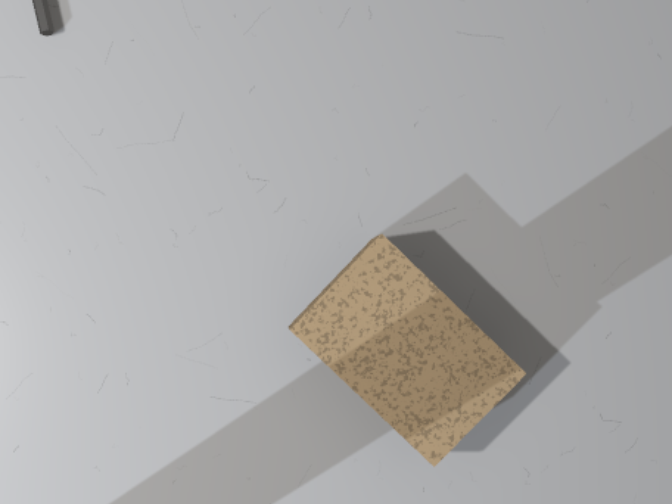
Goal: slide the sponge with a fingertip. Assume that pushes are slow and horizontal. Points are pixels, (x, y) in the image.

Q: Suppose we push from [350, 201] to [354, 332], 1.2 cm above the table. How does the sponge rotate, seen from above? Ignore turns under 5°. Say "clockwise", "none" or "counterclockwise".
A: counterclockwise

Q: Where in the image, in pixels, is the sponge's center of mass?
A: [401, 349]
